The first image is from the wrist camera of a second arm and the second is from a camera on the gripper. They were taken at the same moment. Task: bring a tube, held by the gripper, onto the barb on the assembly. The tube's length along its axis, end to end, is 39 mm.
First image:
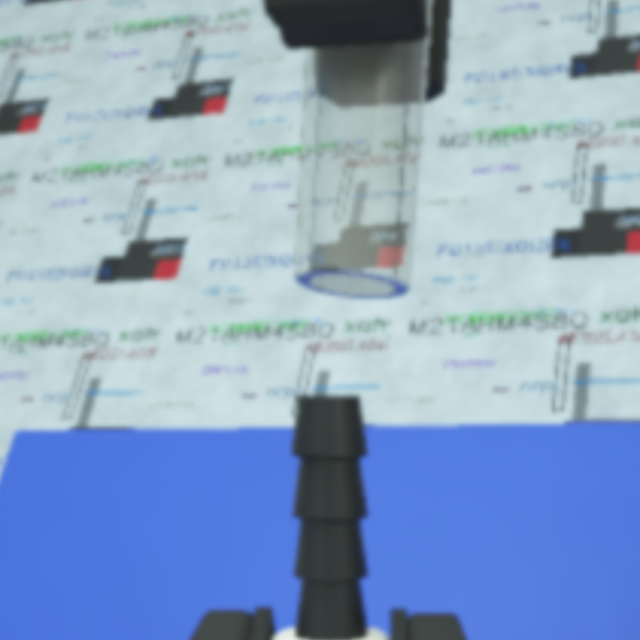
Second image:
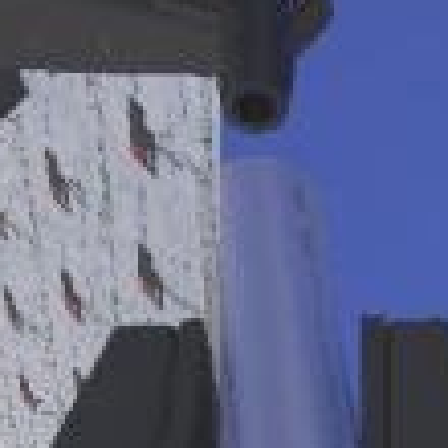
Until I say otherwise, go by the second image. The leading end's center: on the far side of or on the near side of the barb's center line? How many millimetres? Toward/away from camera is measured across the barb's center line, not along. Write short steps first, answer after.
The second image: leading end at (255, 200), barb at (255, 108)
The first image: leading end at (352, 285), barb at (329, 395)
Let g be the gap along the axis, d the offset away from the second image's camera, and s the offset to the right in the second image
s ≈ 0.1 mm
In the second image it looks 9.5 mm out along the axis: 0.62 g + 0.78 d = 9.5
In the first image it looks 11.7 mm out along the axis: 1.0 g + 0.01 d - 0.03 s = 11.7
Solving: g = 11.7 mm, d = 2.9 mm
Answer: 2.9 mm to the far side

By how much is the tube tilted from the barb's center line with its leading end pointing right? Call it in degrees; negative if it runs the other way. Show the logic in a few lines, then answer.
Leading end at (255, 200)
30 mm back along its center line: (286, 433)
If it were straight, that would be at (255, 425)
The difference has a component of 31.1 px right
At about 10.96 px/mm, that's 31.1 / 10.96 = 2.8 mm
Its tail end leans asin(2.8 / 30) = 5° that way, so its leading end points left
Answer: -5

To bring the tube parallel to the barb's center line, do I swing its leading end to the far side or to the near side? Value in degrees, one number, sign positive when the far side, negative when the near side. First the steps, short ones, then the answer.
Leading end at (255, 200)
30 mm back along its center line: (286, 433)
If it were straight, that would be at (255, 425)
The difference has a component of 8.7 px to the far side
At about 6.57 px/mm, that's 8.7 / 6.57 = 1.3 mm
Its tail end leans asin(1.3 / 30) = 2° that way, so its leading end points to the near side
Answer: 2
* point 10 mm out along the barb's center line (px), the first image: (328, 302)
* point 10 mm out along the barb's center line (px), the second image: (254, 169)
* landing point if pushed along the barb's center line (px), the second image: (255, 128)
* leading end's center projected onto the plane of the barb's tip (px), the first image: (352, 395)
